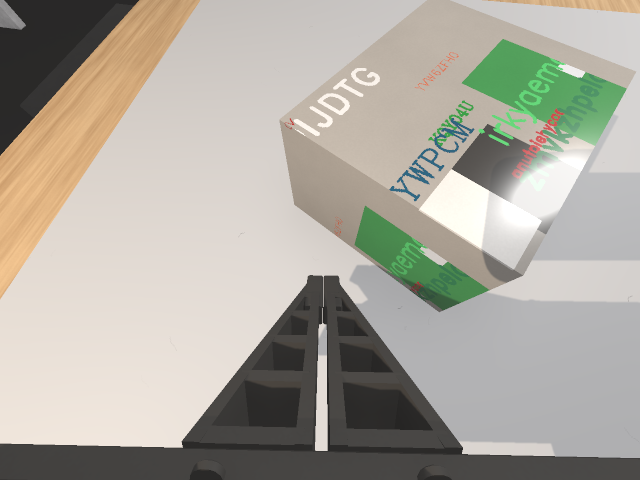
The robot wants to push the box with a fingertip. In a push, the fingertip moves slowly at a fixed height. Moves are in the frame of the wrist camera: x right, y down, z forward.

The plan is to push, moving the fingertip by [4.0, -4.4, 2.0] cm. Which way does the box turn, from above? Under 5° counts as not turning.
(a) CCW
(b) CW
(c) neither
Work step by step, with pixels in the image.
The push goes from [323, 283] to [397, 193].
In the image, it goes mostly up.
The center of mass is at [436, 149]. Projected to the push's height, it's at [433, 154].
The push's line passes through the center of mass.
Pushing up, through the center of mass, slides it with almost no turn.
Answer: c
